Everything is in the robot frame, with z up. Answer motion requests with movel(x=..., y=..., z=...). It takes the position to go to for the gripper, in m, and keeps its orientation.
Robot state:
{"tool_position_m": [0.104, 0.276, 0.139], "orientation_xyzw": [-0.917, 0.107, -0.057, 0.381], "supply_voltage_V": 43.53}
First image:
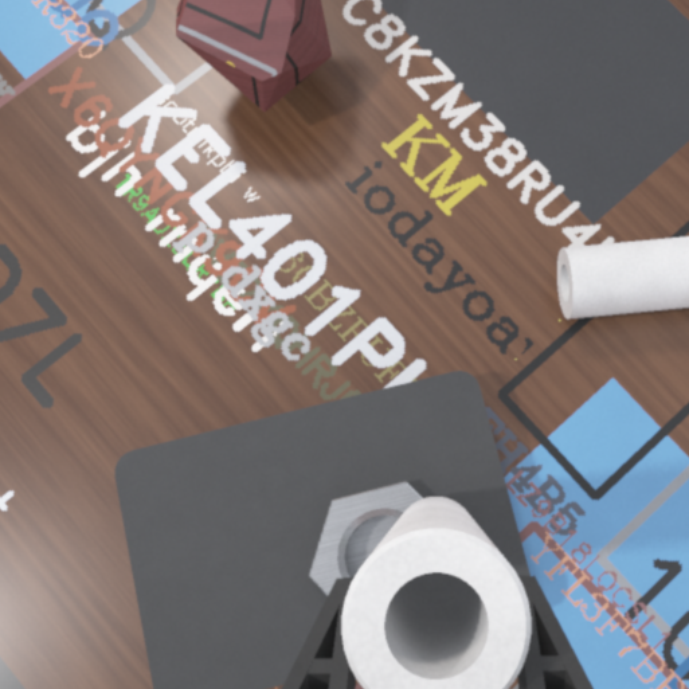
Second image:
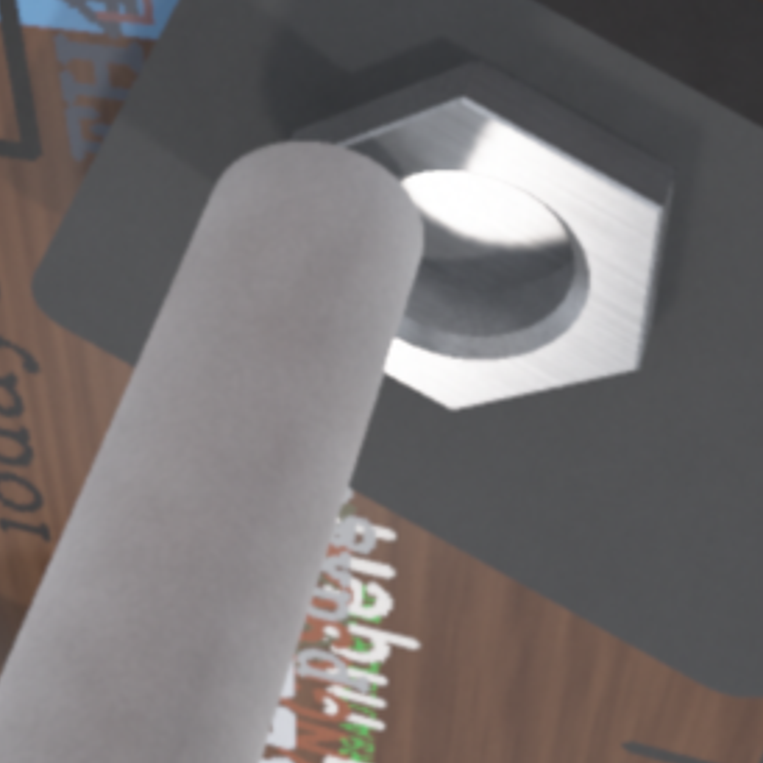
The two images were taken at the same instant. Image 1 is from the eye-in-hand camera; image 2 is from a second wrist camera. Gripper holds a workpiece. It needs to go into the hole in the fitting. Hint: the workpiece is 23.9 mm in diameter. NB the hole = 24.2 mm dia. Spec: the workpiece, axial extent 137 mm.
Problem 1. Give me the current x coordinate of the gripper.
0.104
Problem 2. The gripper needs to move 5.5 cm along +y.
movel(x=0.104, y=0.331, z=0.139)
